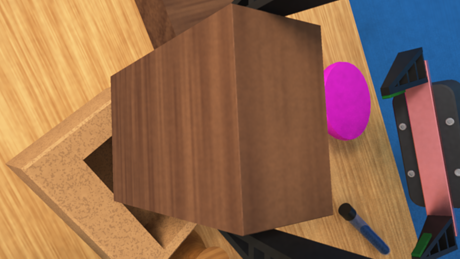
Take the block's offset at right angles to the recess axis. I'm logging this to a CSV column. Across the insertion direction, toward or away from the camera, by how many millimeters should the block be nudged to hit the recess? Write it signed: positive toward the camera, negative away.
-8
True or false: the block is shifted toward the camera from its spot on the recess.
True
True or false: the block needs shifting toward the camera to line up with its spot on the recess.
False
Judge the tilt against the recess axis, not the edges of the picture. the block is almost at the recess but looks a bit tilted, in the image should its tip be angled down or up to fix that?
its tip should be angled up.
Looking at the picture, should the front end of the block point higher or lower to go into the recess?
higher
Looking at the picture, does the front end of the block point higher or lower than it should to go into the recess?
lower
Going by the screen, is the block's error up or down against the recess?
The error is up on the screen.
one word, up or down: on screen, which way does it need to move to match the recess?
down
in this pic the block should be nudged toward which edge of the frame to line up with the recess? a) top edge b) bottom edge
b
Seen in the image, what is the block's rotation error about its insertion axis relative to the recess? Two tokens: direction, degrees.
clockwise 39
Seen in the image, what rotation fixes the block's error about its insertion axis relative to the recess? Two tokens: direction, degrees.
anticlockwise 39
